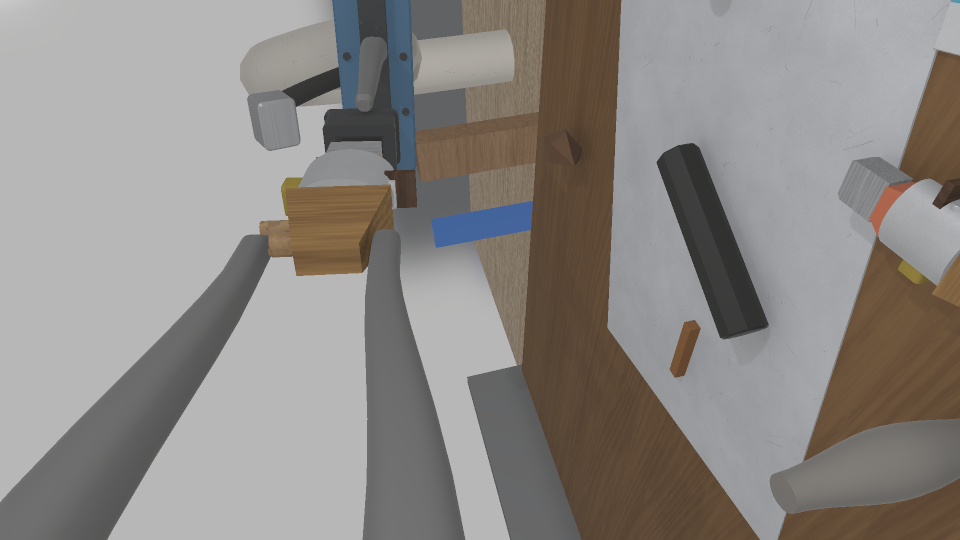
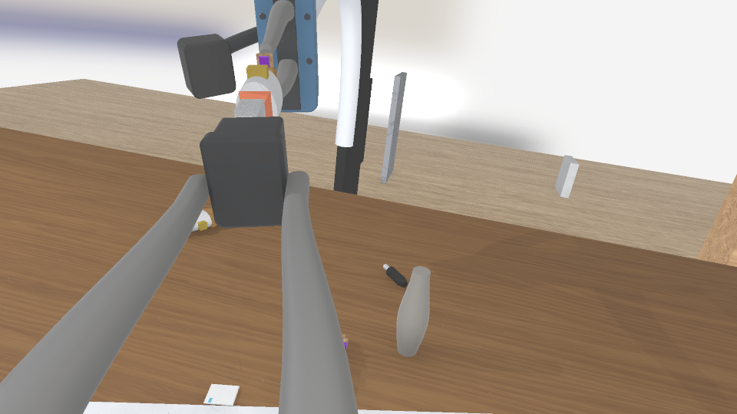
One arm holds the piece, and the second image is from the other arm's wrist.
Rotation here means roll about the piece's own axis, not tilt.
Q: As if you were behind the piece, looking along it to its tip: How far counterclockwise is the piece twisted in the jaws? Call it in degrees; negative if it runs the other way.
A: 0

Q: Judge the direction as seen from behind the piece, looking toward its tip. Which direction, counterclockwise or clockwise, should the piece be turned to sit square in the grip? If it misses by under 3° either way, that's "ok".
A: ok
